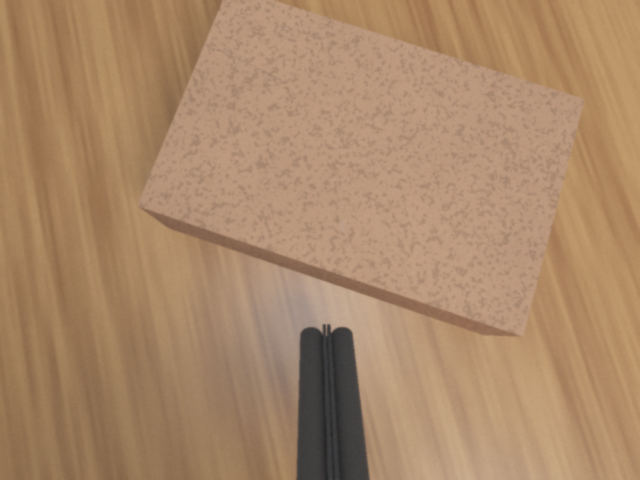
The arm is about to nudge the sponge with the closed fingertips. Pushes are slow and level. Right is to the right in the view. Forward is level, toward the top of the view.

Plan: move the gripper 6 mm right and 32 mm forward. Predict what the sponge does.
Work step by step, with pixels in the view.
The push goes from (325, 359) to (350, 232).
In the view, it goes mostly up.
The center of mass is at (361, 168).
The push's line passes through the center of mass.
Pushing up, through the center of mass, slides it with almost no turn.
Answer: It slides along with almost no turn.
